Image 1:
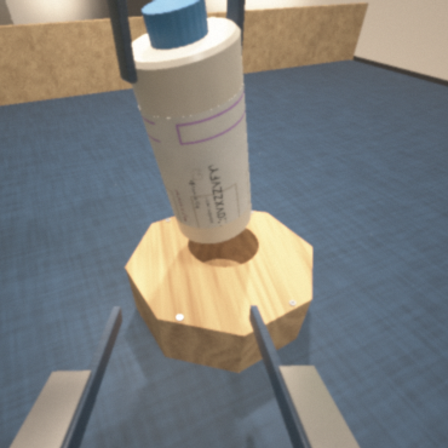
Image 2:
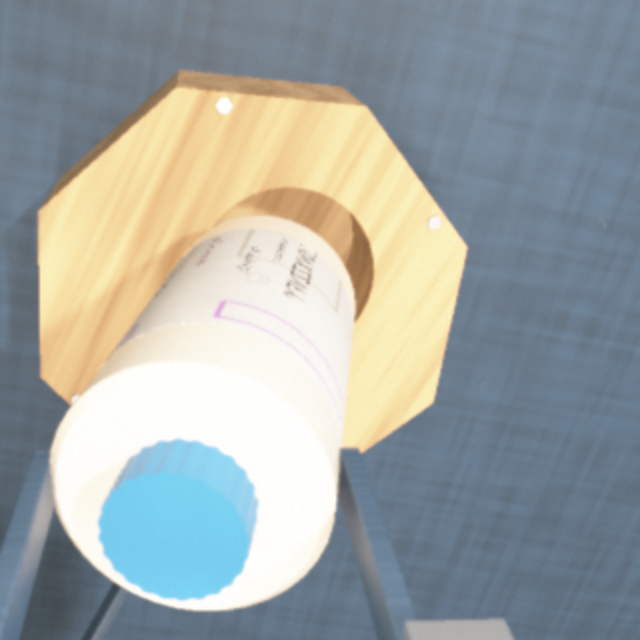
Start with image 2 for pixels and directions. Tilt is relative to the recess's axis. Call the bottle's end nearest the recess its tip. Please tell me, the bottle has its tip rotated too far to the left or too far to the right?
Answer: Too far to the right.

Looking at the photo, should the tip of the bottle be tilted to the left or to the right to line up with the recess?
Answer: To the left.

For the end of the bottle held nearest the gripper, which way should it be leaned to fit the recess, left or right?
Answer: right

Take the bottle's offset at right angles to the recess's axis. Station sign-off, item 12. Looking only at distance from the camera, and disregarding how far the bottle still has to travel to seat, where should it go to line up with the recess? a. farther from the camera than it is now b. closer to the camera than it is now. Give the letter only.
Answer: a

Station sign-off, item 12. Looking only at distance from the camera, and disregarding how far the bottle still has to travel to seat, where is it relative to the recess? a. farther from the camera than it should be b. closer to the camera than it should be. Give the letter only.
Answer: b

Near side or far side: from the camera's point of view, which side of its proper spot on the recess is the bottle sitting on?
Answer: Near side

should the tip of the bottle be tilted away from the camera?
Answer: no

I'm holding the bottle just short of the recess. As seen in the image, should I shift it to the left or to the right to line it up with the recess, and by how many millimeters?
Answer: To the right, 9 mm

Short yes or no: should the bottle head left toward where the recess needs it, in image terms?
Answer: No
